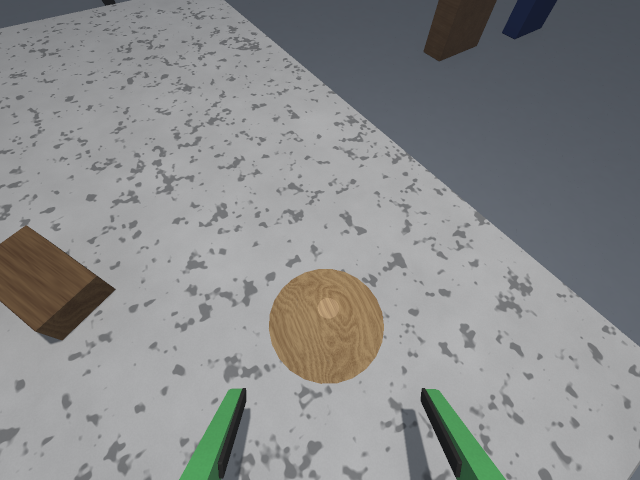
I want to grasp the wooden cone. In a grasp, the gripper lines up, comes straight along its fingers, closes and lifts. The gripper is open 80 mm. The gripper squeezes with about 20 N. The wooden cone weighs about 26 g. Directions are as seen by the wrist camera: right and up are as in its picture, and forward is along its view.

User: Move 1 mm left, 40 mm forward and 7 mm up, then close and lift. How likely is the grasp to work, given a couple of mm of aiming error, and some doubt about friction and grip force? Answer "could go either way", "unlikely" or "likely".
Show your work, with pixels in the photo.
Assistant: Open fingertips: (261, 346) and (395, 346)
Their height above the table: 11 mm
Way in: clear.
The fingers overlap it by 4 mm from their tips.
They meet a corner or a slope.
That's too steep for friction to hold.
Answer: unlikely

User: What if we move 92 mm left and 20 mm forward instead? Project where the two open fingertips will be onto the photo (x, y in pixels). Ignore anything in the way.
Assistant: (79, 374) and (233, 374)

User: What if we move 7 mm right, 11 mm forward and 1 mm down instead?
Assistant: (266, 384) and (427, 384)

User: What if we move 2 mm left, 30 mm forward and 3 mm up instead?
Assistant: (256, 360) and (399, 360)
